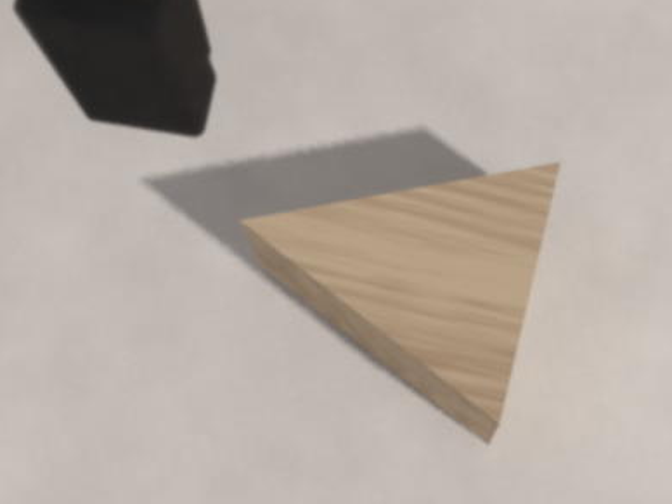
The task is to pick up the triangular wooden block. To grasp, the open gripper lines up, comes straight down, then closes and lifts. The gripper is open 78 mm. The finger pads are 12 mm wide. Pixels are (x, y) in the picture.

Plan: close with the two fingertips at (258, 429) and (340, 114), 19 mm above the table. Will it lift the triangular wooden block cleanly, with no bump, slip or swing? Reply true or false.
true
